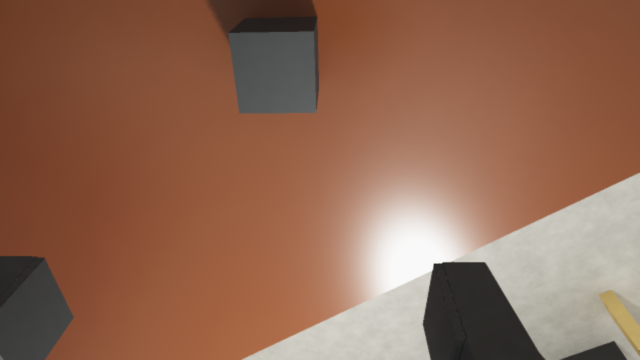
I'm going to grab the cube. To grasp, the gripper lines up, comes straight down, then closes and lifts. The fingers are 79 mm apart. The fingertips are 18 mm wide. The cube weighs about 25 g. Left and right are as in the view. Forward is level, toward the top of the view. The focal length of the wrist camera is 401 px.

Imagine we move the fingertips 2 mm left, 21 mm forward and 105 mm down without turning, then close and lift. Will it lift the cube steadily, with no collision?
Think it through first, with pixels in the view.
Open fingertips: [188, 60] and [380, 59]
Their height above the table: 12 mm
Way in: clear.
The fingers overlap it by 18 mm from their tips.
Width at the pads: 29 mm
Once gripped, the pads press on it head-on.
Weight: about 25 g
Center of mass: [279, 63], 1 mm horizontally from the middle of where it's gripped
The pads can hold that.
Answer: Yes.
